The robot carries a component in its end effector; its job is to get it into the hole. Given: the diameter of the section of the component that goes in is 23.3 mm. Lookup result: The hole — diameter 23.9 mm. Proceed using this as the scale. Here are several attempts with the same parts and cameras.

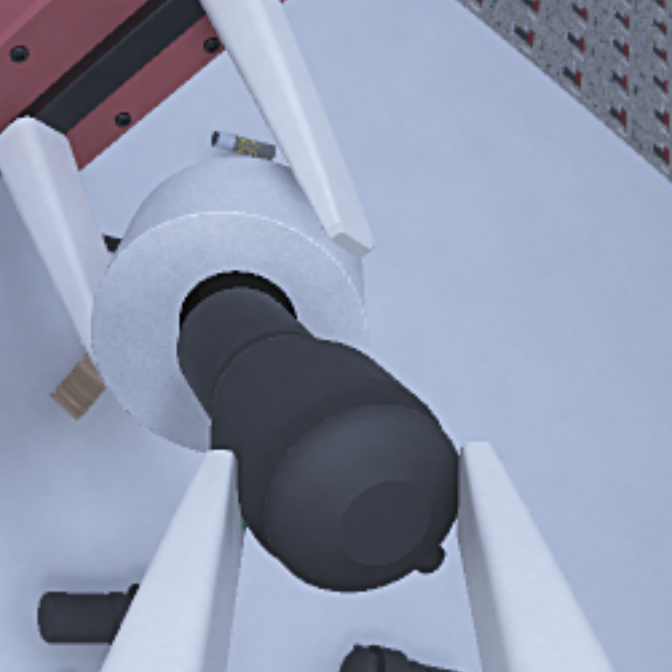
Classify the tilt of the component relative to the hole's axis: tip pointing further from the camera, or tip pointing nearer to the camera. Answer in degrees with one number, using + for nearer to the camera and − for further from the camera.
-12
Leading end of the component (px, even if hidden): (234, 344)
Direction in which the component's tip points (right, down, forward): [-0.33, -0.12, 0.93]

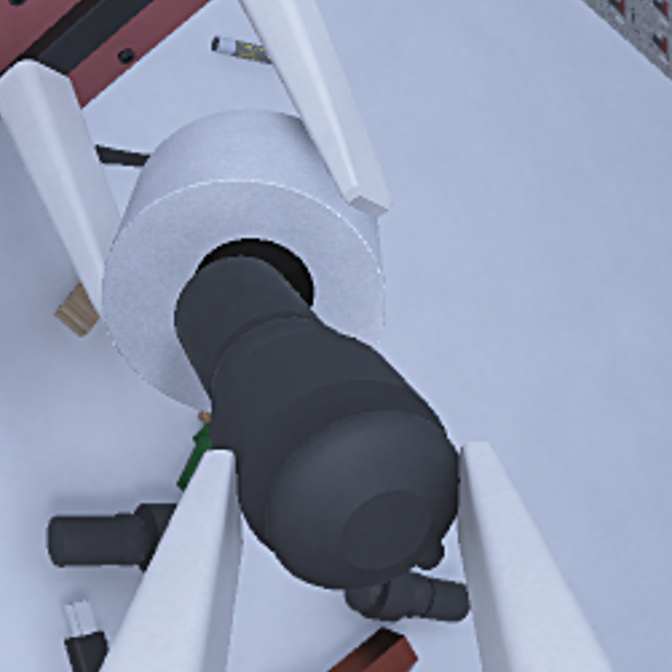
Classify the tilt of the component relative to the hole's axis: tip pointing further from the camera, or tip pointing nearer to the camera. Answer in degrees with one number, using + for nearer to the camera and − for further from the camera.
-11
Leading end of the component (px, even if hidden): (232, 311)
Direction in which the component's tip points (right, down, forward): [-0.34, -0.23, 0.91]

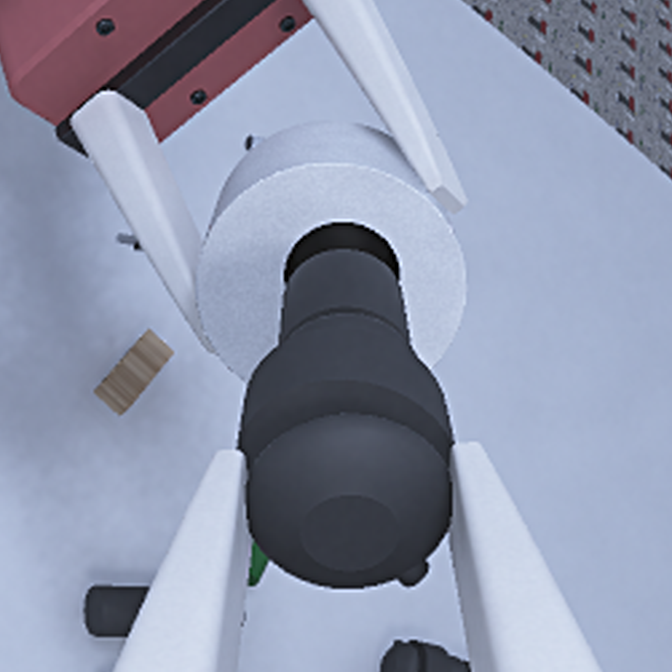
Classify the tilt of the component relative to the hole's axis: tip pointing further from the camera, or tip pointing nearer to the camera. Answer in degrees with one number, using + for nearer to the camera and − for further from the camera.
0
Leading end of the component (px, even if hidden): (342, 303)
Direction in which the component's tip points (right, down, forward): [0.02, -0.25, 0.97]

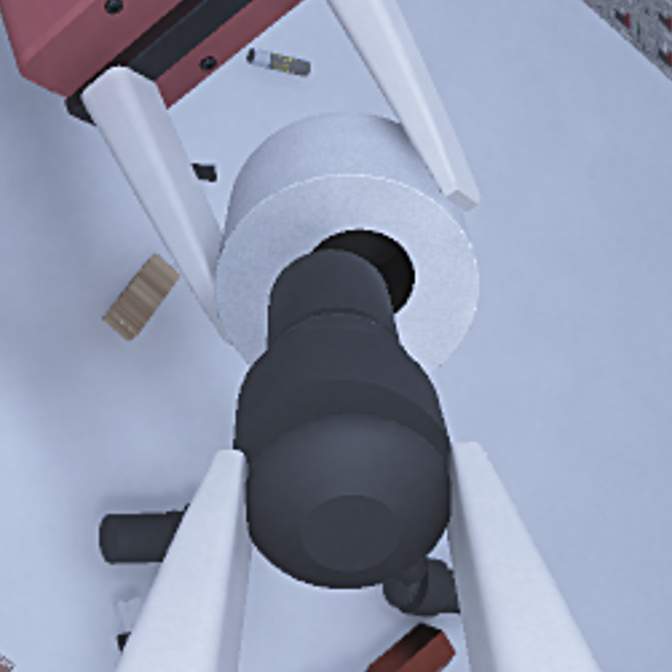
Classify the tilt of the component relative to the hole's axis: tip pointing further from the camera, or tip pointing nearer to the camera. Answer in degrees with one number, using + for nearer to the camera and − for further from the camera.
-8
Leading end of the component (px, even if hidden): (329, 303)
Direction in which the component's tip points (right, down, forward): [-0.02, -0.25, 0.97]

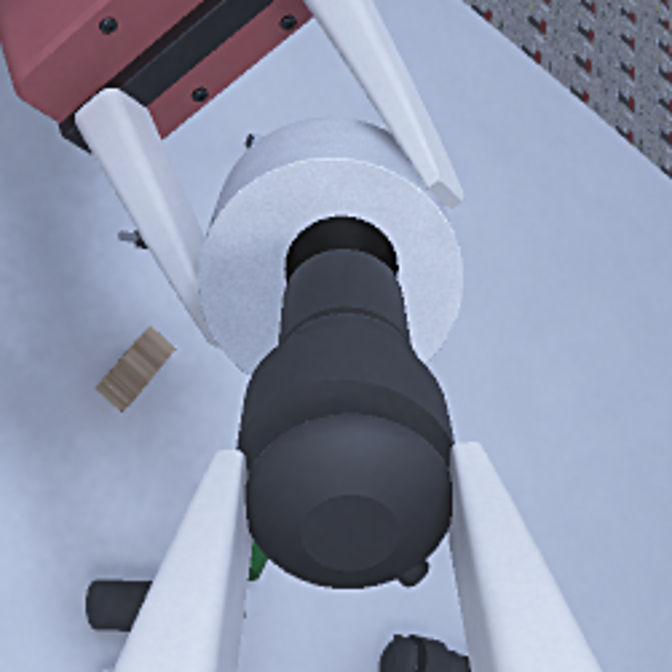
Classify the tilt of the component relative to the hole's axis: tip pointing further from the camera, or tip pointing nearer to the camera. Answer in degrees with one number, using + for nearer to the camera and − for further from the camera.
0
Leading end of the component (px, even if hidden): (343, 303)
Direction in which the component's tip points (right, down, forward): [0.02, -0.25, 0.97]

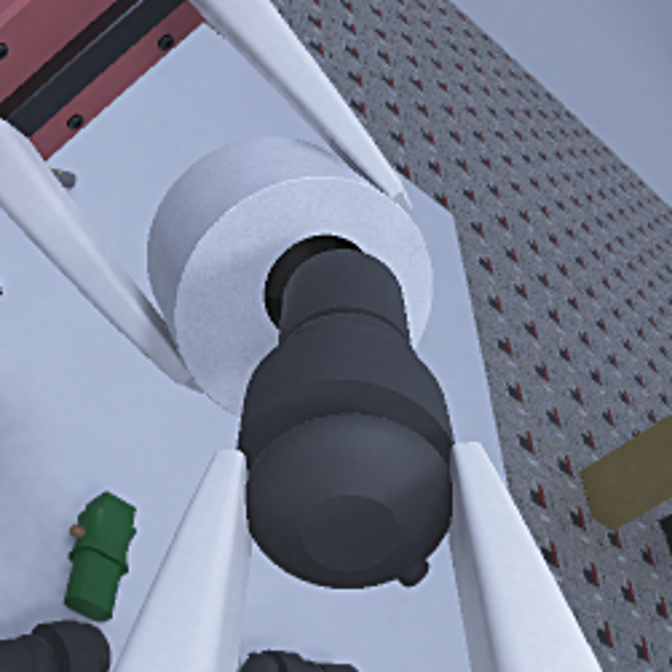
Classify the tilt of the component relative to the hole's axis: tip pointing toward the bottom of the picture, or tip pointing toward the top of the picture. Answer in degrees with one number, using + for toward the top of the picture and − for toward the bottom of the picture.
1
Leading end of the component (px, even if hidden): (342, 303)
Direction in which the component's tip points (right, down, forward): [0.02, -0.25, 0.97]

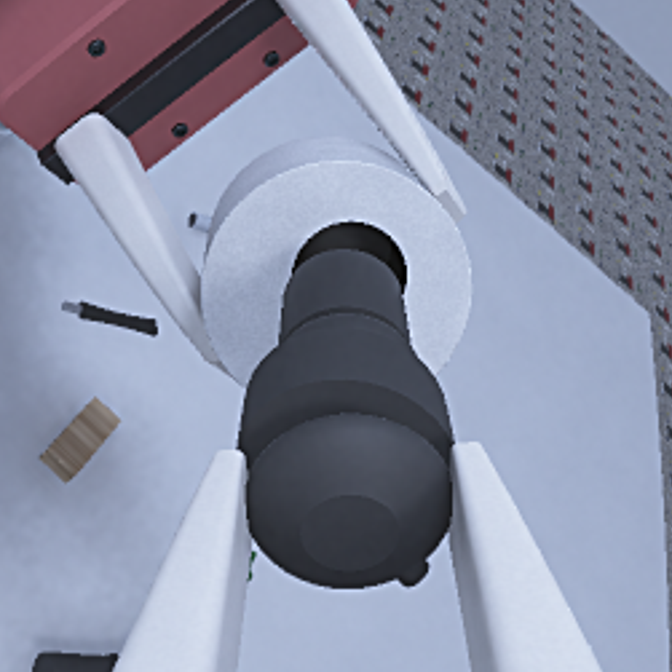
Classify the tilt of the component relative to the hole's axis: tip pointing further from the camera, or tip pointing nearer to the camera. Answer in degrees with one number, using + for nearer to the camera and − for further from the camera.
5
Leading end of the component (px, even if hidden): (342, 303)
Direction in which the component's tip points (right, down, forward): [0.02, -0.25, 0.97]

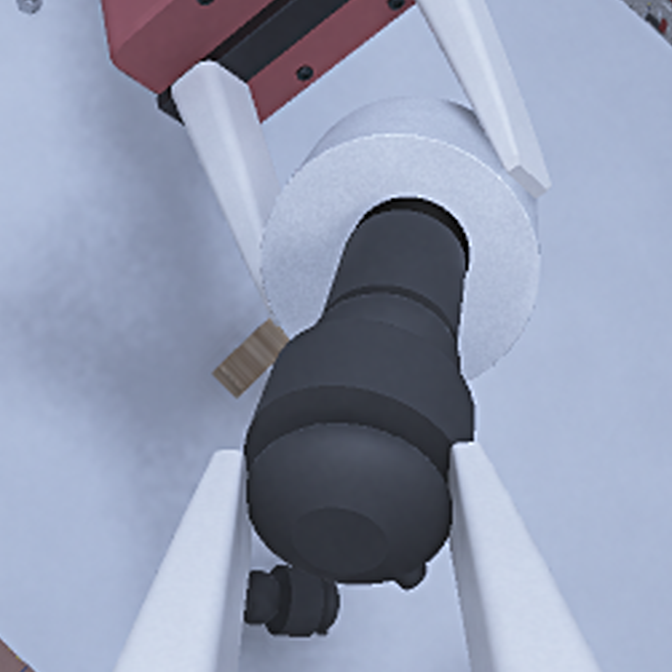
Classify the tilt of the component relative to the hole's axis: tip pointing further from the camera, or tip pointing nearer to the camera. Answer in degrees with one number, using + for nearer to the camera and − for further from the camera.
8
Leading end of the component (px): (404, 262)
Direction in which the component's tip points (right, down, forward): [0.19, -0.38, 0.90]
